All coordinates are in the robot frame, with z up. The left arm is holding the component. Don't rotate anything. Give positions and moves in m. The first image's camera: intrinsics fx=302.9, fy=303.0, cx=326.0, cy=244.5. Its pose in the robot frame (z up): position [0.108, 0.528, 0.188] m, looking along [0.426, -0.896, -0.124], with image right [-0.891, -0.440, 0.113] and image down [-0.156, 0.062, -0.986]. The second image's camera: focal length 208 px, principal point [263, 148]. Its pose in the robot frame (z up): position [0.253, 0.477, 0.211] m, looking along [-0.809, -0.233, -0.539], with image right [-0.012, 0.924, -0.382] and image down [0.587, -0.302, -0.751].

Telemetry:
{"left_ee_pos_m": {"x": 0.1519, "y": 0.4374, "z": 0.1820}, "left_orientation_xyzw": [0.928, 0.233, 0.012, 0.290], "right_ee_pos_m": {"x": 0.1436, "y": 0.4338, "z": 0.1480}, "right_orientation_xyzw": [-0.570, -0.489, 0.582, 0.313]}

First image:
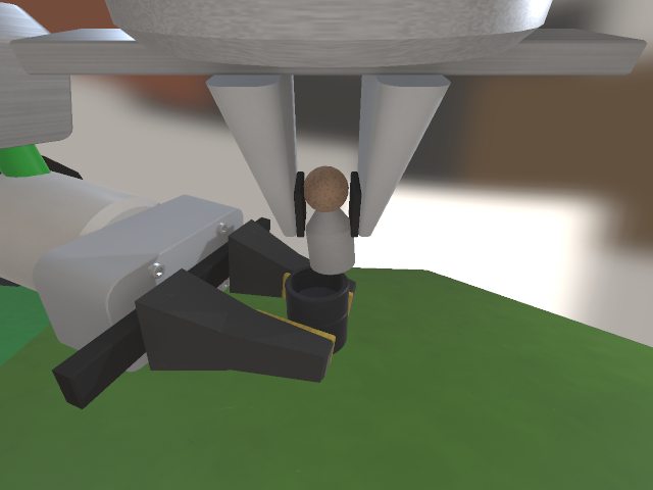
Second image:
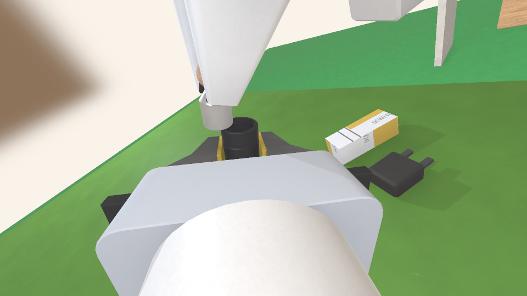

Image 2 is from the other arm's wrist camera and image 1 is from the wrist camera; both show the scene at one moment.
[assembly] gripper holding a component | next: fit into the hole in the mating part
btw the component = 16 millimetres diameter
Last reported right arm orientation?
[-0.570, -0.489, 0.582, 0.313]
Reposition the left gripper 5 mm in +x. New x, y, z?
{"x": 0.1569, "y": 0.4374, "z": 0.1820}
